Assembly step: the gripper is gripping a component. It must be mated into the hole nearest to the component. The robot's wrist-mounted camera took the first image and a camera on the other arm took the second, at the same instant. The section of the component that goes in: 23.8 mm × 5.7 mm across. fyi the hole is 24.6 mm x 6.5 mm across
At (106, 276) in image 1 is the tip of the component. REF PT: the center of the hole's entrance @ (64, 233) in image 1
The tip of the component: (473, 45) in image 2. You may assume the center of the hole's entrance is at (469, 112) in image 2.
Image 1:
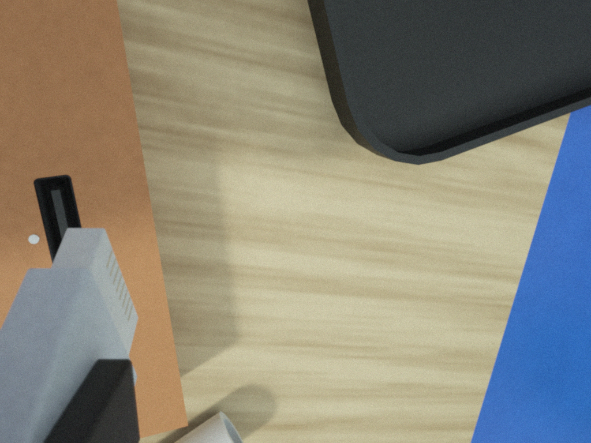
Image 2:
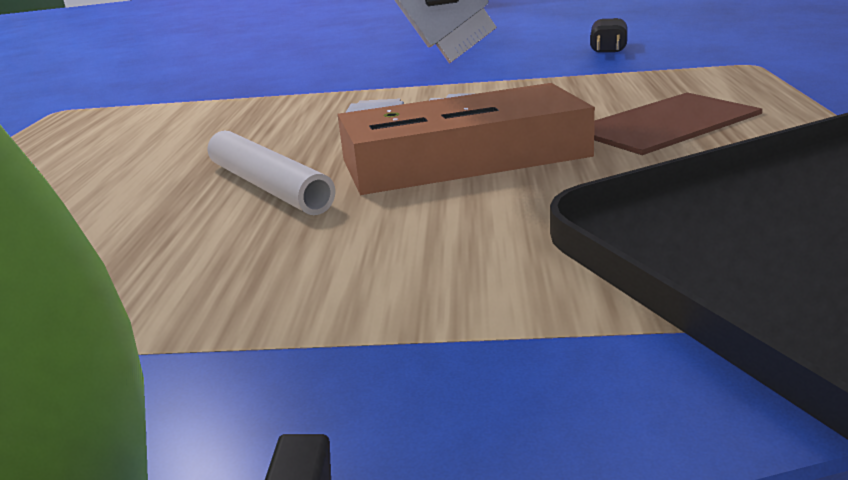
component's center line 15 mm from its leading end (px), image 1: (80, 356)
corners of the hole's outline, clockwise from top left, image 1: (35, 180), (68, 176), (91, 283), (60, 289)
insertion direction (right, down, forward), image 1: [-0.31, -0.26, 0.92]
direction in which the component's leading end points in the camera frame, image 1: [0.00, -0.72, 0.70]
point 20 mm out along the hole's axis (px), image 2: (467, 67)
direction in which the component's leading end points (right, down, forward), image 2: [0.60, 0.78, 0.18]
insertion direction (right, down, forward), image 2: [0.08, 0.90, 0.43]
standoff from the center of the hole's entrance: 31.1 mm
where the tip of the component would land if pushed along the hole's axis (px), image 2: (476, 118)
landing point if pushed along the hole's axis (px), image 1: (109, 225)
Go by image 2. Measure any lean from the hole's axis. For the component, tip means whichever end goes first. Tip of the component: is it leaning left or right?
Right.
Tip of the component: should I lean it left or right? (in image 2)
Left.
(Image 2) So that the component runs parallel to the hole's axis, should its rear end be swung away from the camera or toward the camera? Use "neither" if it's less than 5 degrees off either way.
toward
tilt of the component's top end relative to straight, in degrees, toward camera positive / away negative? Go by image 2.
-10.9°
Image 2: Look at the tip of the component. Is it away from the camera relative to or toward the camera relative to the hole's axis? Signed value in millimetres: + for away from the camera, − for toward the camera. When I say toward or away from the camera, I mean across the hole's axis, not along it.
-8.9
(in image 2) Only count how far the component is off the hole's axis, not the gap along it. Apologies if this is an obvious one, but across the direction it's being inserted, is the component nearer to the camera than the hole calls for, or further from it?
nearer
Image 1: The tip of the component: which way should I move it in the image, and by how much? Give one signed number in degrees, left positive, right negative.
6.8°
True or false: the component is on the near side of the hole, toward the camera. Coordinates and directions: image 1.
True
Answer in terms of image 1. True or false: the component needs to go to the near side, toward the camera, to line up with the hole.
False
